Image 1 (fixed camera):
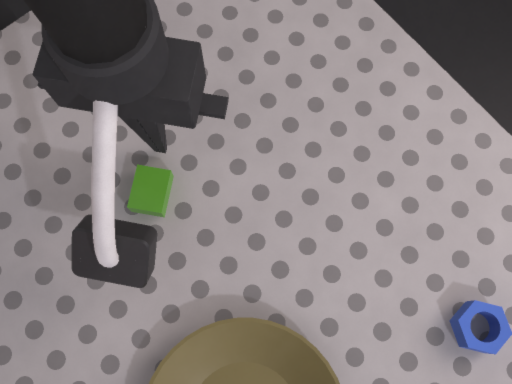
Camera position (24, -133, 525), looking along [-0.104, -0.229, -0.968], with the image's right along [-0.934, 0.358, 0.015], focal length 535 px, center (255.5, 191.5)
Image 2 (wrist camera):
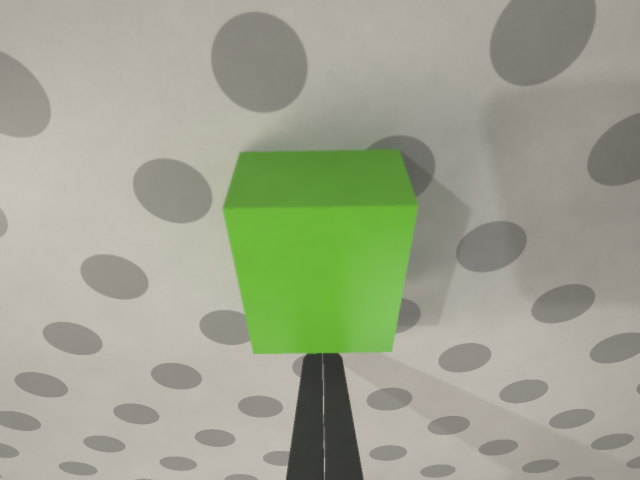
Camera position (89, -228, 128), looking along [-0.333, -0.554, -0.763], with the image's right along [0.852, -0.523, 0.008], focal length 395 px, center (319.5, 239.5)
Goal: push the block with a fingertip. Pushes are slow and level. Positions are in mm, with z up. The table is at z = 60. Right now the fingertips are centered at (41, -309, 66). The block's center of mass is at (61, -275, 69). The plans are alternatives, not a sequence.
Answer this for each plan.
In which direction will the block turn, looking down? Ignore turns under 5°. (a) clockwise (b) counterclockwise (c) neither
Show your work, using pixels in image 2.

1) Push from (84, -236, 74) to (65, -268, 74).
Center of mass: (321, 258)
Path: (317, 5) to (321, 241)
The line of the push goes through the center of mass.
That leaves almost no lever to turn it.
Answer: c

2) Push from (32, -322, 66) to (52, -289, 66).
Center of mass: (321, 258)
Path: (323, 387) to (321, 300)
The line of the push goes through the center of mass.
That leaves almost no lever to turn it.
Answer: c

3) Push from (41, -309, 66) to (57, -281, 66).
Center of mass: (321, 258)
Path: (322, 356) to (321, 274)
The line of the push goes through the center of mass.
That leaves almost no lever to turn it.
Answer: c

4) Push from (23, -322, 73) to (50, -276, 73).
Center of mass: (321, 258)
Path: (295, 416) to (282, 294)
Looking along the push, its line passes 8 mm left of the center of mass.
Pushing on the left turns it clockwise.
Answer: a

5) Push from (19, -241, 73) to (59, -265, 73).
Center of mass: (321, 258)
Path: (27, 246) to (284, 242)
Looking along the push, its line passes 8 mm left of the center of mass.
Pushing on the left turns it clockwise.
Answer: a
